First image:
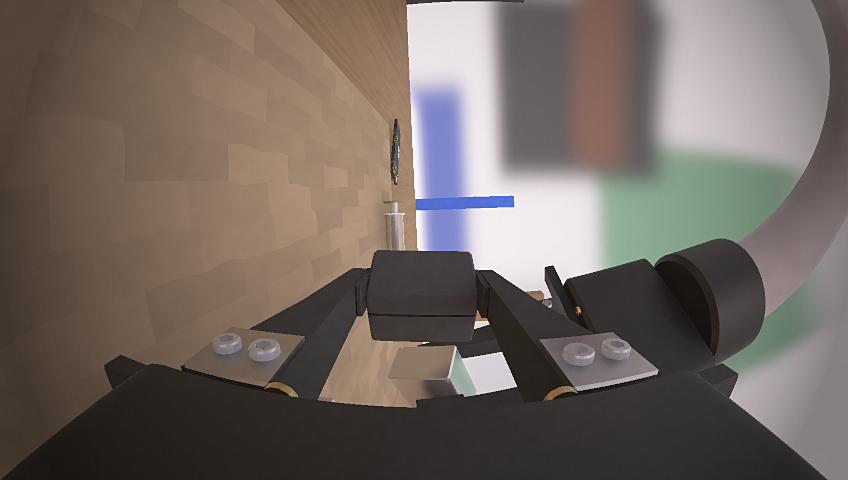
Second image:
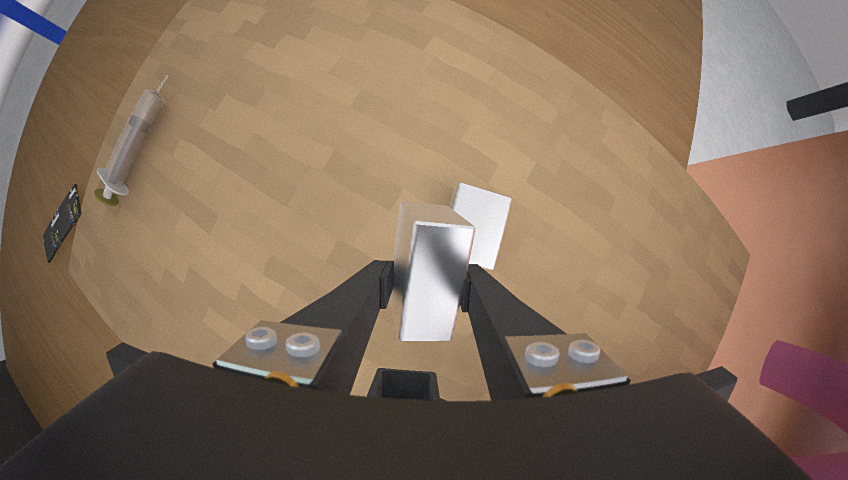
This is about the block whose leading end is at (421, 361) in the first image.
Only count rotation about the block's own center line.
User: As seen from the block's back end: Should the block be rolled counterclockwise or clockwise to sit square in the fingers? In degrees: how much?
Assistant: clockwise, 13°

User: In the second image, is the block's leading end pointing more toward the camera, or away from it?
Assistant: away

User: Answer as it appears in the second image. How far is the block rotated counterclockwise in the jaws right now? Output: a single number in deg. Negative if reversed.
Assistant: 13
